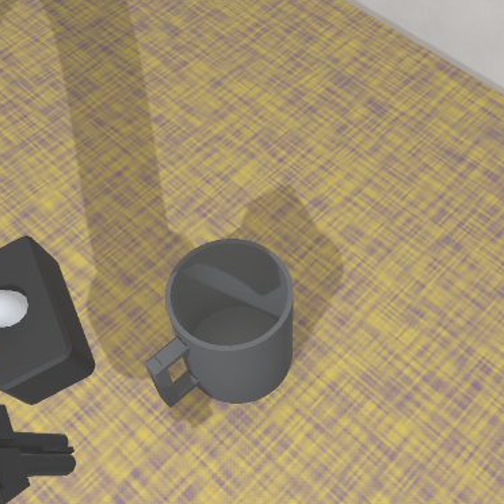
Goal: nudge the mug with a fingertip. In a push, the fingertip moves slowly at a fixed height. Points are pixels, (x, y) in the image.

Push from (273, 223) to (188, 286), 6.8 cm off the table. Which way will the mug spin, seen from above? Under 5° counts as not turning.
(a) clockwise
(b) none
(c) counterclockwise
c
